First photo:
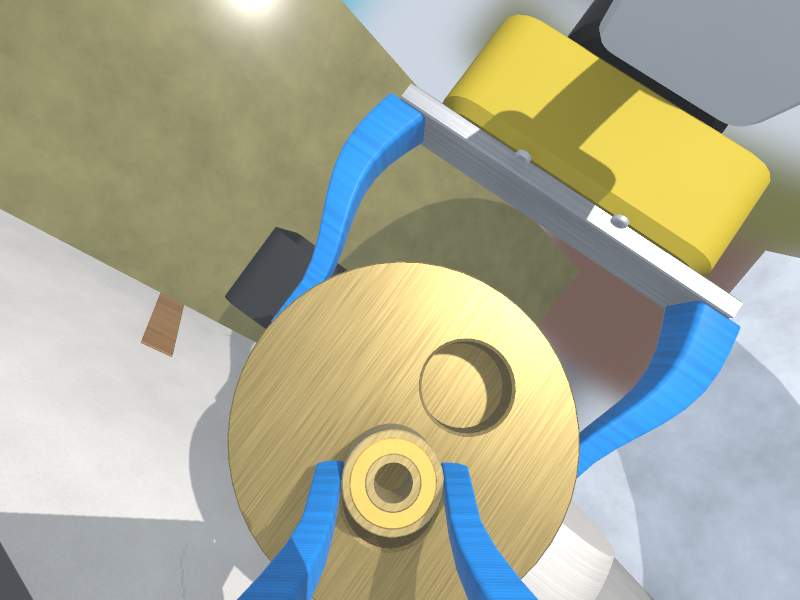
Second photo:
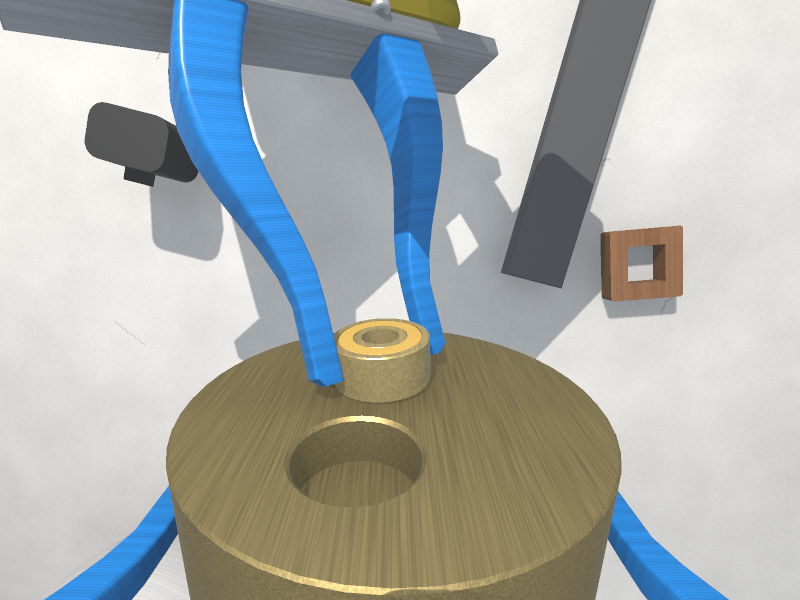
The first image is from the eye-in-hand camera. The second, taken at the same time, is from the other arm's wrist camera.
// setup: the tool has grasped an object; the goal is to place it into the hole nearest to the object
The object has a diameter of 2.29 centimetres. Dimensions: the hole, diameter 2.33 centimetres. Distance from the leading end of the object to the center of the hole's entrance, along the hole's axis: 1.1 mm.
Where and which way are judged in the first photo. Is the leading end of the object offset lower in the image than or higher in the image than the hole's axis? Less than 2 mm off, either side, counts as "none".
higher

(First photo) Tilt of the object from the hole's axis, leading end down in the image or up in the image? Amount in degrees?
0.0 degrees

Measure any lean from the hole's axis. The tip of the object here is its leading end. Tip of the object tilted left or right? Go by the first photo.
Left
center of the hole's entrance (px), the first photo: (389, 499)
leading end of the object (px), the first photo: (390, 471)
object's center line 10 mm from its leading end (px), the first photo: (393, 482)
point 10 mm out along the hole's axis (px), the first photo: (388, 513)
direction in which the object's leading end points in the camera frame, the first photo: [-0.06, 0.14, 0.99]
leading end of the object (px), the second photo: (382, 375)
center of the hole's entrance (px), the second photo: (368, 369)
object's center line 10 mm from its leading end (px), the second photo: (380, 337)
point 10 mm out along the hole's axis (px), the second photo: (367, 332)
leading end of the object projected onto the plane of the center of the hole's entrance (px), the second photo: (382, 380)
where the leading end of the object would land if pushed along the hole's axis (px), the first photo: (390, 470)
